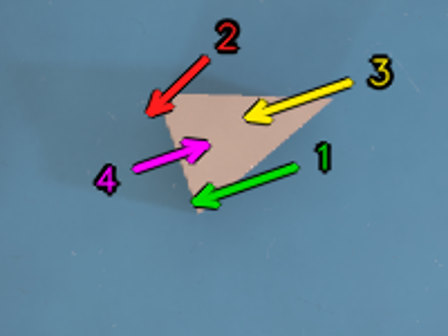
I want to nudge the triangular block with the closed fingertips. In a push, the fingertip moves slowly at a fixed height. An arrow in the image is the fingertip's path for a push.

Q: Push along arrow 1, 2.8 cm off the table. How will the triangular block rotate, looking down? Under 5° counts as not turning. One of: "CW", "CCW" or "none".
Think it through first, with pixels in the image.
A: The push goes from [294, 167] to [196, 201].
In the image, it goes mostly left.
The center of mass is at [228, 139].
The push's line passes below the center of mass.
Pushing left, below the center of mass, turns it clockwise.
Answer: CW
